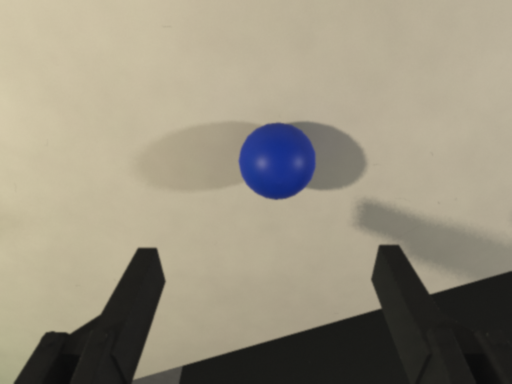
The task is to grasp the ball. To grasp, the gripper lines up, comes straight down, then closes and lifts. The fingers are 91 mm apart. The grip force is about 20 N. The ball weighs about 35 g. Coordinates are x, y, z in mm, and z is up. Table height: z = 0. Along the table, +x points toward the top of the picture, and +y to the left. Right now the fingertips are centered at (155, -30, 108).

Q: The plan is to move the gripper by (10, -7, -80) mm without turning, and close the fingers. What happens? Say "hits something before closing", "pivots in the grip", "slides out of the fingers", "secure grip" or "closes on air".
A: secure grip

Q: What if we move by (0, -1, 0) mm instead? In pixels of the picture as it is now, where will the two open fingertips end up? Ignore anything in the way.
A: (165, 265) and (378, 263)

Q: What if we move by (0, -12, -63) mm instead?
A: (209, 188) and (364, 185)

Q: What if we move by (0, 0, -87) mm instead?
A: (196, 168) and (335, 166)
